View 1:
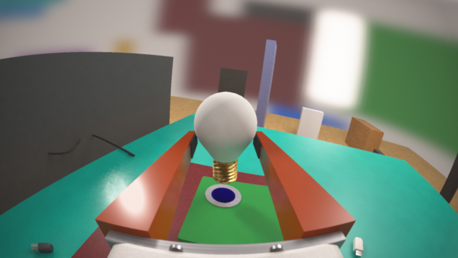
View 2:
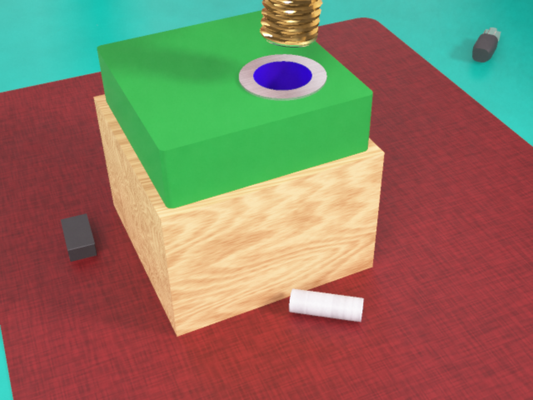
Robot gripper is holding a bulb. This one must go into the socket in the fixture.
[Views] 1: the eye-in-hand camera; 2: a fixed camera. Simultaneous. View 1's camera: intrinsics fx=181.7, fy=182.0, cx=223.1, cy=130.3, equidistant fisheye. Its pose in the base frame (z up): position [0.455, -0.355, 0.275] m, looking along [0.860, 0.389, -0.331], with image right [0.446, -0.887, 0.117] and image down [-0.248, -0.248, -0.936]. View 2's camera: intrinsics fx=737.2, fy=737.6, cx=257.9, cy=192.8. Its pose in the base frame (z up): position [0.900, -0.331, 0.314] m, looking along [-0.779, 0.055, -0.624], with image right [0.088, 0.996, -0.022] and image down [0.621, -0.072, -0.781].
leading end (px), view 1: (225, 177)
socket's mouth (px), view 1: (223, 194)
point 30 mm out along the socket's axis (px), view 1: (226, 172)
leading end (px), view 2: (288, 36)
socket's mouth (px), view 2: (282, 75)
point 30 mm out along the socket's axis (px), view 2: (282, 14)
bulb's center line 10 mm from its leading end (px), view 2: (290, 14)
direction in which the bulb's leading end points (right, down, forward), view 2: [-0.07, 0.81, 0.57]
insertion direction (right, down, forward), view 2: [0.02, 0.78, 0.62]
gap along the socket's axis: 21.0 mm
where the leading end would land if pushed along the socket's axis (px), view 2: (288, 78)
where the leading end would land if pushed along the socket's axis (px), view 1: (222, 192)
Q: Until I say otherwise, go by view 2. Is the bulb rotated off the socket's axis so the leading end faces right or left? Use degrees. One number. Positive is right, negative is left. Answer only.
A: -5
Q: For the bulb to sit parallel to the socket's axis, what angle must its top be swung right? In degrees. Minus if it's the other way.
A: -5
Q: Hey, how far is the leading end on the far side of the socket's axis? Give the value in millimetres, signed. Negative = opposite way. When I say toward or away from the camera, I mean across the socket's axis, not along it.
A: -2.7
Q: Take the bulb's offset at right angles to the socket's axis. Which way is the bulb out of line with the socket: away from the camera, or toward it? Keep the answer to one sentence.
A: It is out of line toward the camera.
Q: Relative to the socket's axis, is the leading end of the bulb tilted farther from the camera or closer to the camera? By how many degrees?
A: 4° closer
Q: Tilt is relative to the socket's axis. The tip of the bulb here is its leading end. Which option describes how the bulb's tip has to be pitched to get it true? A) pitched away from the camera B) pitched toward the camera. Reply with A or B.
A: A
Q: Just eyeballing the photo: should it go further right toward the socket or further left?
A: It should go further left.
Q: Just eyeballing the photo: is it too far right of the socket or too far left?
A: It's too far right.
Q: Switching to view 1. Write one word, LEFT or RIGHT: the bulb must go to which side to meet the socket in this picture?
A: RIGHT
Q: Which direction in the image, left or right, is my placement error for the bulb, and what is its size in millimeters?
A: Left, 1.0 mm
